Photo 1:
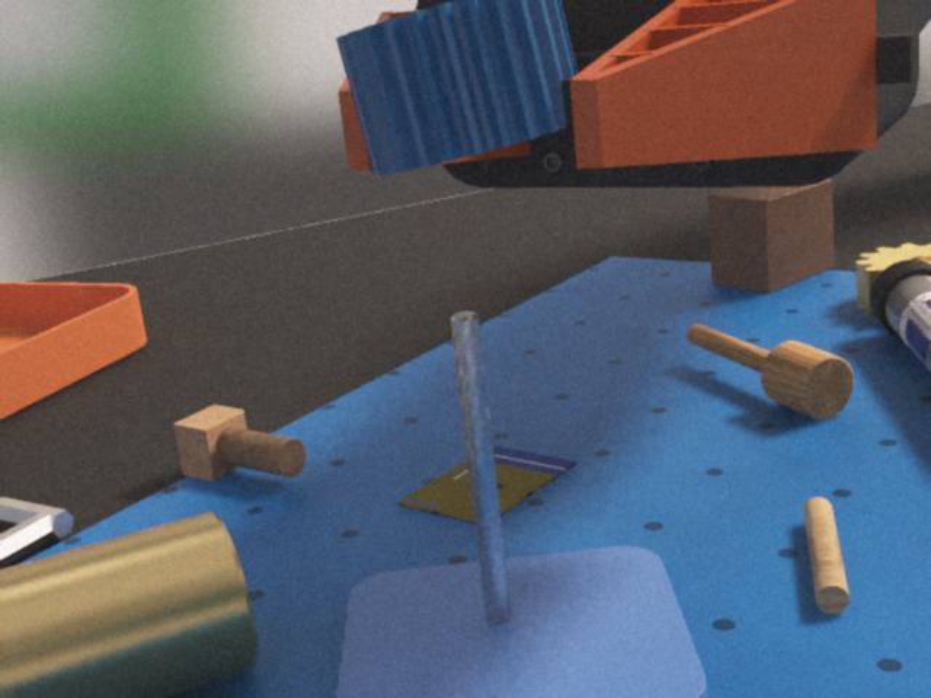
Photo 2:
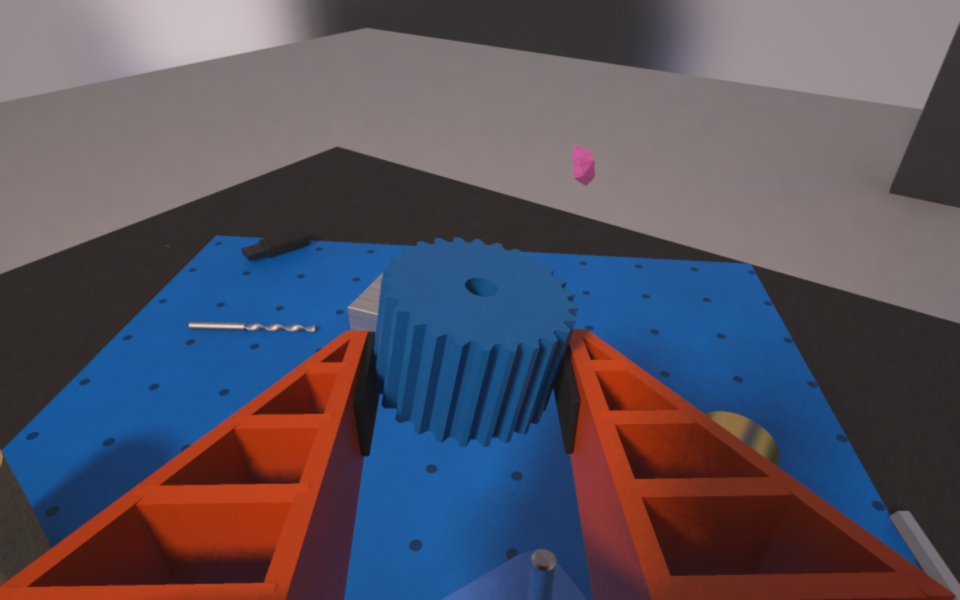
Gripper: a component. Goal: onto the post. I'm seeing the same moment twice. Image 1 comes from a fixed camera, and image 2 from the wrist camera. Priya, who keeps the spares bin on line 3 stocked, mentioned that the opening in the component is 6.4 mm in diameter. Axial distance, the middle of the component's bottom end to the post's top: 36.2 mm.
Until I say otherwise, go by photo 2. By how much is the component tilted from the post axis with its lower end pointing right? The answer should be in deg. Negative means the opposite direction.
-10

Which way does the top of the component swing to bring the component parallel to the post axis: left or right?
left

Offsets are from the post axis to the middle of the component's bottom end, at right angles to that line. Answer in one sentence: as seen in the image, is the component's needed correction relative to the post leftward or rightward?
Its needed correction is rightward.

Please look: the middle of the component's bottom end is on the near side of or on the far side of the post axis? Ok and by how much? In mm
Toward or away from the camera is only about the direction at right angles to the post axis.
16.4 mm to the far side

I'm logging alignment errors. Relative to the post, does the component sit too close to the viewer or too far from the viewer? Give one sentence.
It sits too far from the viewer.
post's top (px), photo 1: [464, 314]
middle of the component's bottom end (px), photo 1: [480, 146]
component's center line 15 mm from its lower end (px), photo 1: [457, 57]
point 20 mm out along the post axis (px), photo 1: [452, 214]
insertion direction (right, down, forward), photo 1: [0.11, 0.95, 0.31]
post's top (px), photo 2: [544, 557]
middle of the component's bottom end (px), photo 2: [461, 378]
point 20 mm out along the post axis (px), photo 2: [550, 498]
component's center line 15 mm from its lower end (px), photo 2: [474, 321]
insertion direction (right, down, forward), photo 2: [-0.01, 0.83, 0.56]
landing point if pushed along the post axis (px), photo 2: [462, 490]
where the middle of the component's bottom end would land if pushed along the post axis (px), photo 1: [502, 349]

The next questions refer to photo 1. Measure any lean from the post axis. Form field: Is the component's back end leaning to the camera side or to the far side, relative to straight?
The back end leans 6° to the far side.

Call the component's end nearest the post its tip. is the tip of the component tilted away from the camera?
no

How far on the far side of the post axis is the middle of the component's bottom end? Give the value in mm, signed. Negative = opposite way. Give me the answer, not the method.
-24.5

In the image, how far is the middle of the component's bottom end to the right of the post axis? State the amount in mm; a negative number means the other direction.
6.3
